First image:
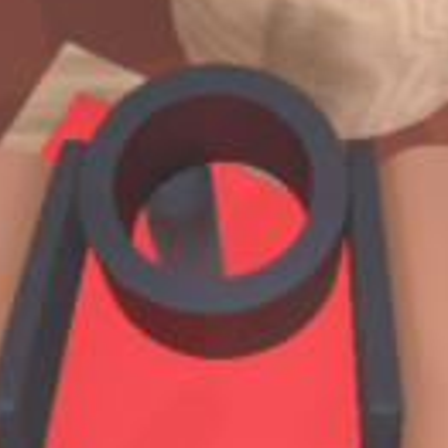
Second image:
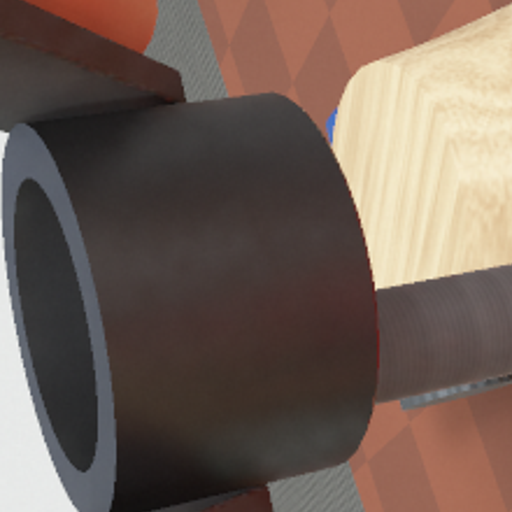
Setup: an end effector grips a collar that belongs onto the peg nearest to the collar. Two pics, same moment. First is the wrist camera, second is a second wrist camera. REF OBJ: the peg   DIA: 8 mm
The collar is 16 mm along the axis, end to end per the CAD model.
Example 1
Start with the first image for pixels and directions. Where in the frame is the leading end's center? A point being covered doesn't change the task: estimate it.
[221, 244]
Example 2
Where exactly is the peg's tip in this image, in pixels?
[173, 175]
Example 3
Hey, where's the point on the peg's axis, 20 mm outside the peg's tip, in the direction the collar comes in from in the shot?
[155, 86]
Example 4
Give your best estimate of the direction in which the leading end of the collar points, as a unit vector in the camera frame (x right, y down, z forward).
[0.00, 0.36, 0.93]
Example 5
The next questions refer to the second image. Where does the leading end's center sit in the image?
[296, 281]
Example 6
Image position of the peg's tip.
[275, 367]
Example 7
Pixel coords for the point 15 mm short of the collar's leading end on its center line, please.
[65, 324]
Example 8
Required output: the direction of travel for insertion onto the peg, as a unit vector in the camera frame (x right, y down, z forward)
[0.90, -0.18, 0.40]
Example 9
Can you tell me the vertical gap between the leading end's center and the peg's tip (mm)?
0 mm
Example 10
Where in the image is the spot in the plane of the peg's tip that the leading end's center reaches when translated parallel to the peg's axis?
[299, 280]
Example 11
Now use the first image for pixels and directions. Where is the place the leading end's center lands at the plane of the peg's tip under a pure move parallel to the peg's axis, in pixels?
[221, 245]
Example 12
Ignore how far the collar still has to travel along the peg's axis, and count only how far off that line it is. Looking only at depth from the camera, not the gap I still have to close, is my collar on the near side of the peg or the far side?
It's on the near side.
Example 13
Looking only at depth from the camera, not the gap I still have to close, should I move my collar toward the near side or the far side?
Toward the far side.
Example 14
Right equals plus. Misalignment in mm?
4 mm
